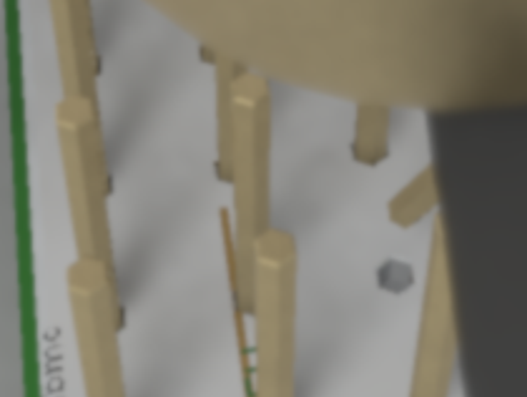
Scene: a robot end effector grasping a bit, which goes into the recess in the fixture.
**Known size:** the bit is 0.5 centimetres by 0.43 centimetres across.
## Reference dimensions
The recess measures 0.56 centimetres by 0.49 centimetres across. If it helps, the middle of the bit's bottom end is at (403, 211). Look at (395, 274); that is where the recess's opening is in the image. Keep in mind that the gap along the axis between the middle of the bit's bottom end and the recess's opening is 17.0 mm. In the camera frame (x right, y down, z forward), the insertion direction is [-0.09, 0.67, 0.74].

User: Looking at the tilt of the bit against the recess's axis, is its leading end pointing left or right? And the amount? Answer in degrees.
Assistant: 17 degrees left

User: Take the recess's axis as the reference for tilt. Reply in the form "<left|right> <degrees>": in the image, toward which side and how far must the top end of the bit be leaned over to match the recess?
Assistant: left 17

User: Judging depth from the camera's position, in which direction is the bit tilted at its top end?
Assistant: Toward the camera's position

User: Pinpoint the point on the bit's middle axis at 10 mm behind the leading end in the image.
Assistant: (428, 188)

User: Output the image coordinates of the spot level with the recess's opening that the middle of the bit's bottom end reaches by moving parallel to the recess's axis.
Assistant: (395, 274)

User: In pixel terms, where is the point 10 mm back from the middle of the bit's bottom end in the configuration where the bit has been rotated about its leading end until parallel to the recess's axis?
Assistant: (407, 171)

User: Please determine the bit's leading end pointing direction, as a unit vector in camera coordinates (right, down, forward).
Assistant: [-0.36, 0.45, 0.81]

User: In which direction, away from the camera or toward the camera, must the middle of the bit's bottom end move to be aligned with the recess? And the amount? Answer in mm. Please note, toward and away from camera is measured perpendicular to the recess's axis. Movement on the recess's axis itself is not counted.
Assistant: 0.0 mm
